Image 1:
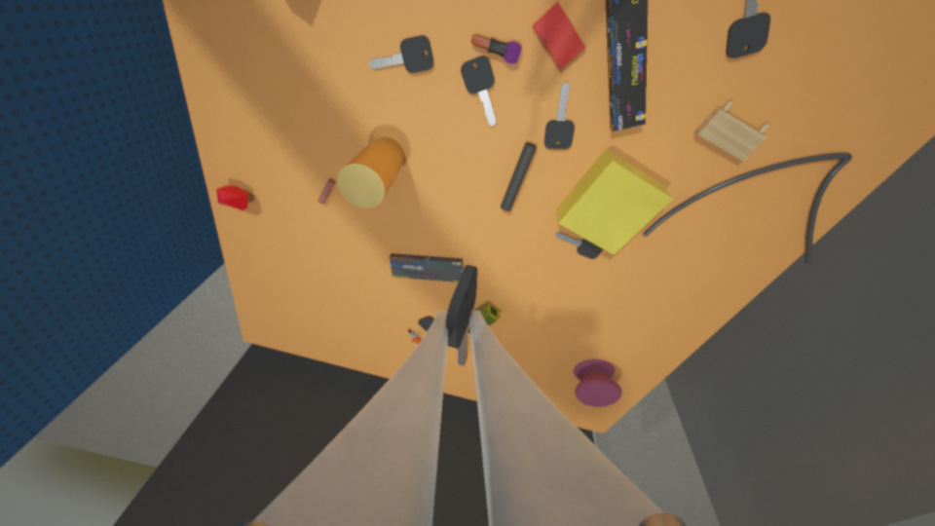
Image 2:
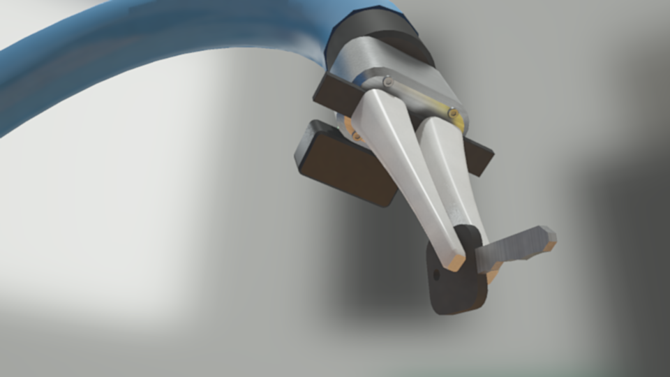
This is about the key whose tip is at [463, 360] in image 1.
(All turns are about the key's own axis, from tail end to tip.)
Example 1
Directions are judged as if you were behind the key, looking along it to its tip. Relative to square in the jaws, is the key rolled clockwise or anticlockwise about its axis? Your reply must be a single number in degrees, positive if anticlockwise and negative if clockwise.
-18.4
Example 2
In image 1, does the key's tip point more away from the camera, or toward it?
Away
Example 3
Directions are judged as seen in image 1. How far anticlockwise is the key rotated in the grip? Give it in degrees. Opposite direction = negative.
-18.4
